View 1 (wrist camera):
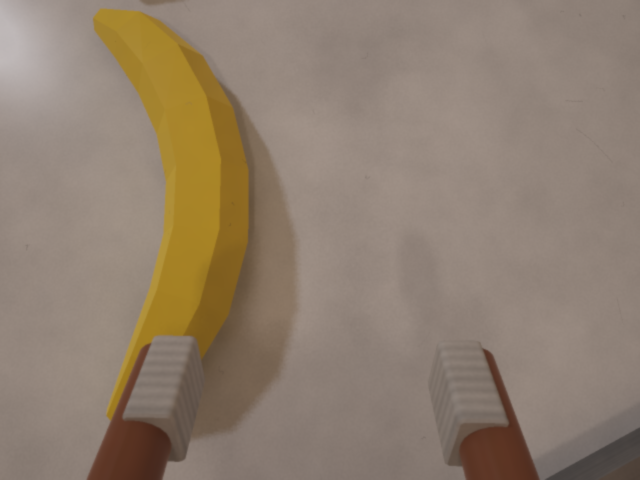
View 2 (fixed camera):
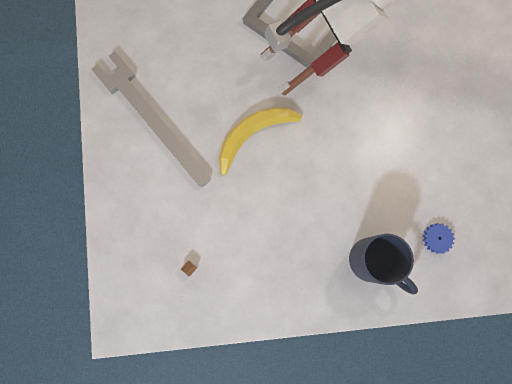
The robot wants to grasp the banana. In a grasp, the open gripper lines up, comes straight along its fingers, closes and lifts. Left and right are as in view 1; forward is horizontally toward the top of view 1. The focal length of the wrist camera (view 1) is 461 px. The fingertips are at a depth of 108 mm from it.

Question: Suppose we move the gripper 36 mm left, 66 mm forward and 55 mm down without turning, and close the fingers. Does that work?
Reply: Yes.

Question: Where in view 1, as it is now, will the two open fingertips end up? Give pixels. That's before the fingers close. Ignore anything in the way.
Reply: (151, 181) and (292, 183)
